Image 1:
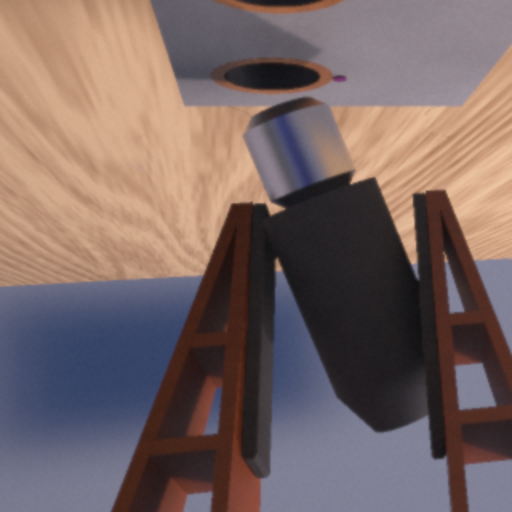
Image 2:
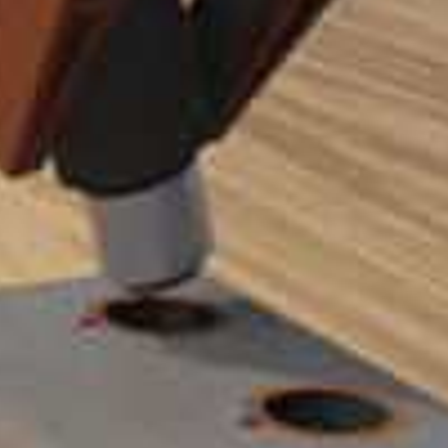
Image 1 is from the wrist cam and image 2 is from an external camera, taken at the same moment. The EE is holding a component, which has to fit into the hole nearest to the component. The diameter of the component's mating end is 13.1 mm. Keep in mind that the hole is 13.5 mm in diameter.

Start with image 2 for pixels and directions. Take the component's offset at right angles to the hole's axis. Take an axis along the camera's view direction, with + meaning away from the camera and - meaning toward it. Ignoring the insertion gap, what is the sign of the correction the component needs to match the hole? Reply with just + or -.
+

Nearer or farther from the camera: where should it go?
farther
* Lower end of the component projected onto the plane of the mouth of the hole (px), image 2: x=158, y=318
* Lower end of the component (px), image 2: x=162, y=274
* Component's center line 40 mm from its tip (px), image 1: x=387, y=360
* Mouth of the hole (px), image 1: x=273, y=76
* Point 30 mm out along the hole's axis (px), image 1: x=285, y=281
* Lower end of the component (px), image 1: x=281, y=108
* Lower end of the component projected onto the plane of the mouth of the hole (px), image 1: x=279, y=74
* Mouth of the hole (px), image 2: x=159, y=315
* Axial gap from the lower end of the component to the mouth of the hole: 5.0 mm

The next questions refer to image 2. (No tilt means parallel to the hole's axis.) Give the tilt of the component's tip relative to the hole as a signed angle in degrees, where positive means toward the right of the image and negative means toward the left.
+19.0°

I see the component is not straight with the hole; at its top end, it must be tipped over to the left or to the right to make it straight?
It must be tipped to the right.

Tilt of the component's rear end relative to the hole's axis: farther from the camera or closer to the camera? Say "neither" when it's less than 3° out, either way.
Closer

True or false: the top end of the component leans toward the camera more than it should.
True
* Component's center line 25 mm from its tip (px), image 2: x=109, y=54
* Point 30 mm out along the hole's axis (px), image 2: x=190, y=36
